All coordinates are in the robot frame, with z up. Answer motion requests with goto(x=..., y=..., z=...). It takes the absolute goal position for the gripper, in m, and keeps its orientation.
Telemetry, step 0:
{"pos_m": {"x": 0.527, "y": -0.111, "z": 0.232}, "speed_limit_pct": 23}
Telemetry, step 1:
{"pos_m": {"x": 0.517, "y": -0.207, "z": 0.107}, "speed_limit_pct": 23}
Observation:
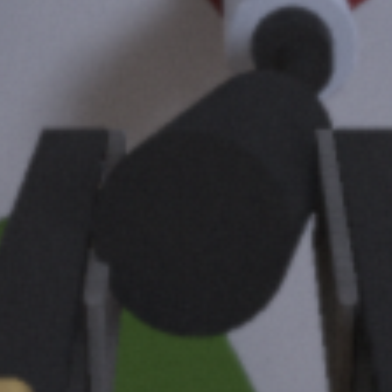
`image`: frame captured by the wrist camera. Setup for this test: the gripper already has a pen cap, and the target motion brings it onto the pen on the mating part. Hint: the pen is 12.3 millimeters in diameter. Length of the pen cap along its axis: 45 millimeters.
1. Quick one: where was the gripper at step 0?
{"x": 0.527, "y": -0.111, "z": 0.232}
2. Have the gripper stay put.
goto(x=0.517, y=-0.207, z=0.107)
